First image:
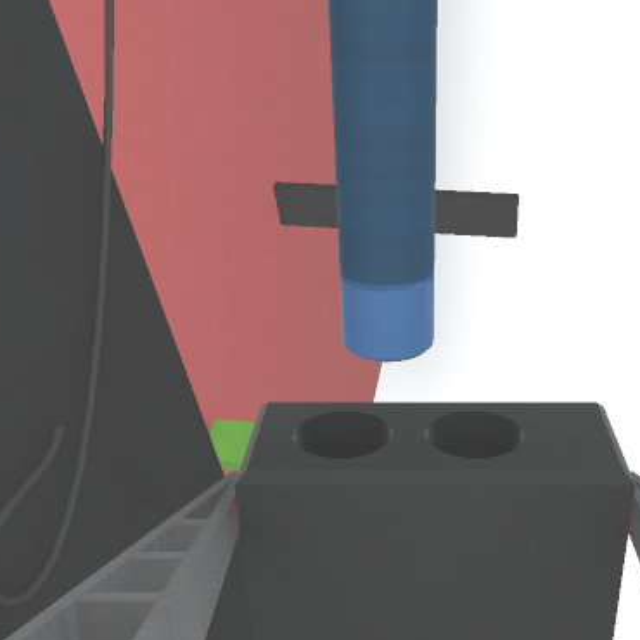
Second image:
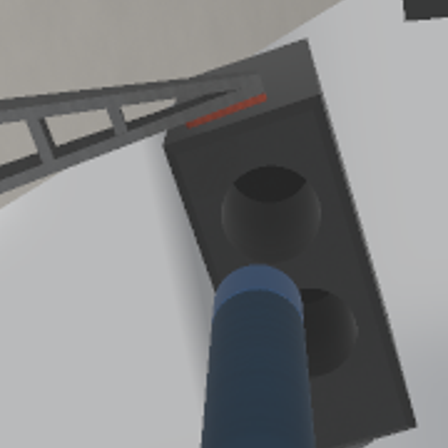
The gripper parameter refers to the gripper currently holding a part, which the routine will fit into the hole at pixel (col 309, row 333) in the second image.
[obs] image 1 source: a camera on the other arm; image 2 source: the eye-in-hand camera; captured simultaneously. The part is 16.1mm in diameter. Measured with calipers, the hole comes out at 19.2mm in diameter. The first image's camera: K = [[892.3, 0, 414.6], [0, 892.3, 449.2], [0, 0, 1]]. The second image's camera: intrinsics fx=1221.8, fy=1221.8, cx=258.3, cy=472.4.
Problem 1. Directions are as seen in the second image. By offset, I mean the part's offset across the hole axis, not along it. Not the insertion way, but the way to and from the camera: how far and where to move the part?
14.4 mm farther from the camera

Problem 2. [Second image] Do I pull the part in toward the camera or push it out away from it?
Push it out away from the camera, 14.4 mm.

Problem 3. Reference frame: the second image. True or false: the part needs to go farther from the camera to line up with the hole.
True

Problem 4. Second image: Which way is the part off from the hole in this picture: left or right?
left

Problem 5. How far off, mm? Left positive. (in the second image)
9.6 mm
